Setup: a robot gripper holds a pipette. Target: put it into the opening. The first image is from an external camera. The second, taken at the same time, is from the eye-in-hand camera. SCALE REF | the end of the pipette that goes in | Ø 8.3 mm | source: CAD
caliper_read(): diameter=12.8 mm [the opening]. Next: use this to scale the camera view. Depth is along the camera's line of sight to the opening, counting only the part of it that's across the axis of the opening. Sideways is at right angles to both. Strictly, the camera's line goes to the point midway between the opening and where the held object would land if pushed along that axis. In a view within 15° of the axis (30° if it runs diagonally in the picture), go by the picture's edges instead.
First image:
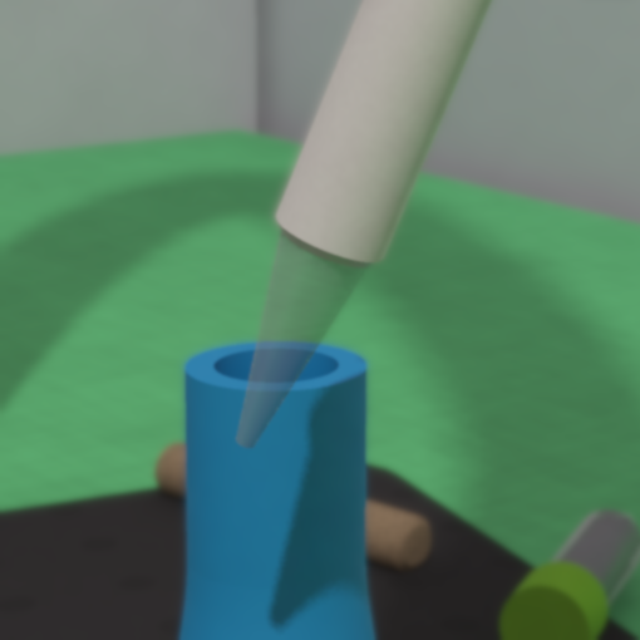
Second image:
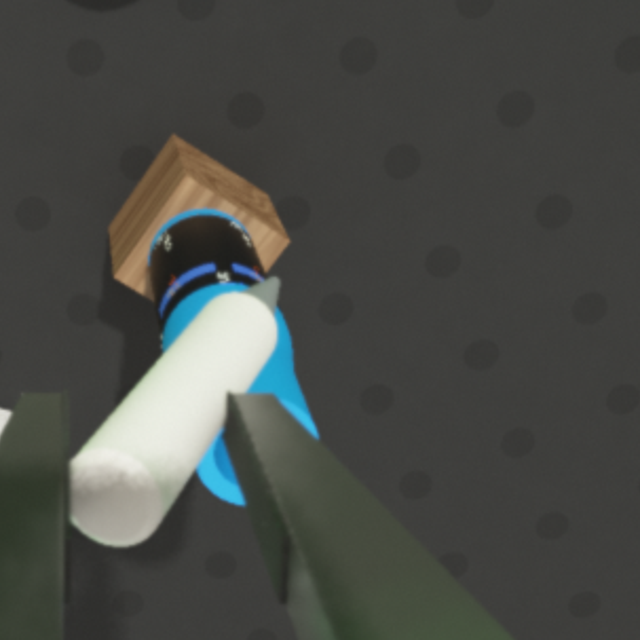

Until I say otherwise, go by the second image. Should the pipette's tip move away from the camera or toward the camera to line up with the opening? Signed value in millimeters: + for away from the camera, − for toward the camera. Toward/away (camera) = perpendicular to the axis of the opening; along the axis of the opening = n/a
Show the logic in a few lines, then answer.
The second image: tip at (274, 282), opening at (256, 451)
The first image: tip at (244, 443), opening at (276, 365)
Let g be the gap along the axis, d the offset away from the second image's camera, and s the offset to the right in the second image
s ≈ 10.2 mm
In the second image it looks -22.3 mm out along the axis: 0.49 g + 0.87 d - 0.05 s = -22.3
In the first image it looks -7.1 mm out along the axis: 0.96 g + 0.27 d - 0.08 s = -7.1
Solving: g = 0.6 mm, d = -25.4 mm
=> 25.4
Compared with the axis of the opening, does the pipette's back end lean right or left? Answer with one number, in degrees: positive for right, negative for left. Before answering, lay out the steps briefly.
Tip at (274, 282)
50 mm back along its center line: (170, 419)
If it were straight, that would be at (344, 450)
The difference has a component of 154.6 px left
At about 9.44 px/mm, that's 154.6 / 9.44 = 16.4 mm
Its back end leans asin(16.4 / 50) = 19° that way, so its tip points right
=> -19
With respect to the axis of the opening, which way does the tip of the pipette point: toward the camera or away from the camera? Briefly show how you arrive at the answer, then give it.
Tip at (274, 282)
50 mm back along its center line: (170, 419)
If it were straight, that would be at (344, 450)
The difference has a component of 67.5 px toward the camera
At about 8.26 px/mm, that's 67.5 / 8.26 = 8.2 mm
Its back end leans asin(8.2 / 50) = 9° that way, so its tip points away from the camera
=> away
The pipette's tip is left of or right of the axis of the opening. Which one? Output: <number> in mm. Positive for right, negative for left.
10.2
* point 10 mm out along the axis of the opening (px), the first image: (276, 271)
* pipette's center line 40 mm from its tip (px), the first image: (411, 39)
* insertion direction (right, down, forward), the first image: [-0.04, 0.97, 0.23]
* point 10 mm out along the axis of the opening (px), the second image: (266, 485)
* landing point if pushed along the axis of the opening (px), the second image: (273, 281)
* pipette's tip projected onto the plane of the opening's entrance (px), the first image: (244, 448)
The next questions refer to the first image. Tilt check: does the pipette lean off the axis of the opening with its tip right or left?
left
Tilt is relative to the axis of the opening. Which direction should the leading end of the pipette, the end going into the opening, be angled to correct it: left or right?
right
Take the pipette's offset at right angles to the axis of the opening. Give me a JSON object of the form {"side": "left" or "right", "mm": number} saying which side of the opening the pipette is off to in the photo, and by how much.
{"side": "left", "mm": 3.1}
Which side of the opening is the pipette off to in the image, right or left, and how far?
Left, 3.1 mm
